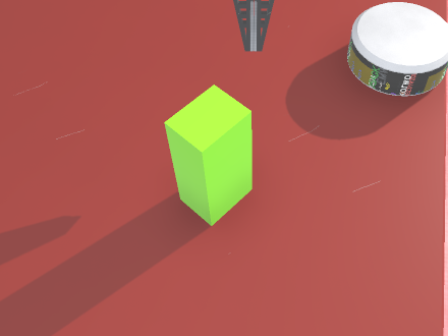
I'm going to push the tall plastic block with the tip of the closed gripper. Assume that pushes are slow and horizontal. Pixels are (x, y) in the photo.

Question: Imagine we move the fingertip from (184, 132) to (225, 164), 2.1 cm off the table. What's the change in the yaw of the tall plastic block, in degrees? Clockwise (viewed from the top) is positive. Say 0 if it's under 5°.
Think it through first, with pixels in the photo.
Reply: In the photo, it goes mostly right.
The center of mass is at (212, 159). Projected to the push's height, it's at (214, 179).
The push's line passes above the center of mass.
Pushing right, above the center of mass, turns it clockwise.
Answer: 33
